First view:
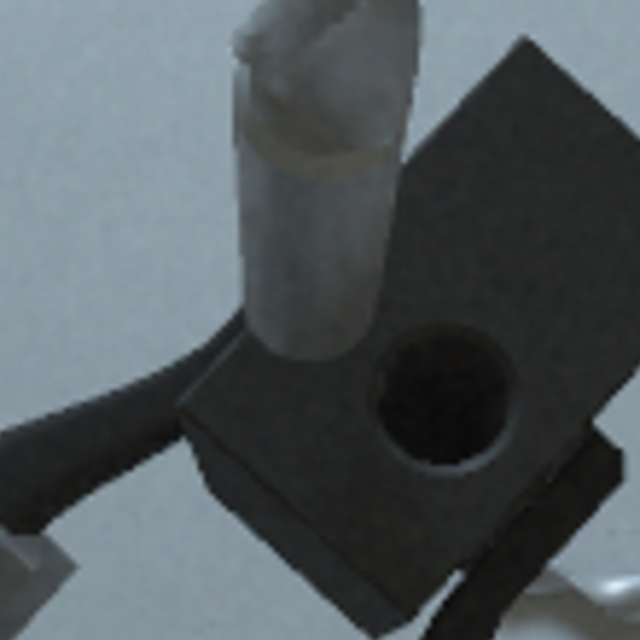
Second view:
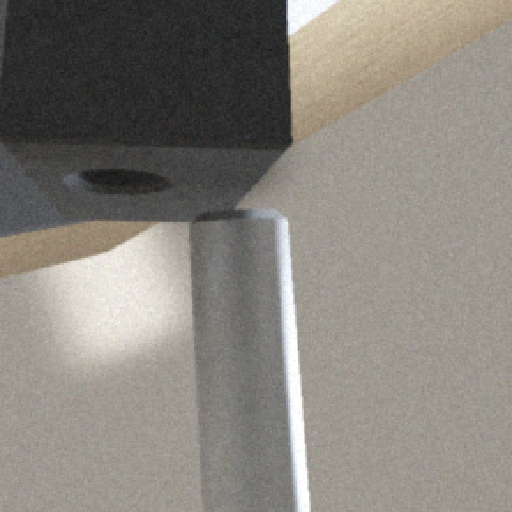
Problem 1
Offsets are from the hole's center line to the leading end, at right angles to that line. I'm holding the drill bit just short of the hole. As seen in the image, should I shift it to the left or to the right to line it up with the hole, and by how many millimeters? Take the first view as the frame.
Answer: To the right, 10.1 mm
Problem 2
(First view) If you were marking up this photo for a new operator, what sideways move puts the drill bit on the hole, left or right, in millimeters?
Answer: Right, 10.1 mm
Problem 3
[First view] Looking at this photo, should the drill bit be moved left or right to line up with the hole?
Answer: It should be moved right.
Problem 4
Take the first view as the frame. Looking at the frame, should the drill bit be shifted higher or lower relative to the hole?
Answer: Lower
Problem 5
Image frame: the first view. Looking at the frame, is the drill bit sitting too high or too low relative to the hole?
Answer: Too high
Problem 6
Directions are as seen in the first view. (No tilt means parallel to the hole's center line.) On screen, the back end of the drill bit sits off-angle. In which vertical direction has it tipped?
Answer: Up
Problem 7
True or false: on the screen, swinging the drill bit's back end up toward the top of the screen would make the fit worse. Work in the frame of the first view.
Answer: True
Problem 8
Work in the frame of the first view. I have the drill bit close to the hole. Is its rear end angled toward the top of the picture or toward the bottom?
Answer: Top
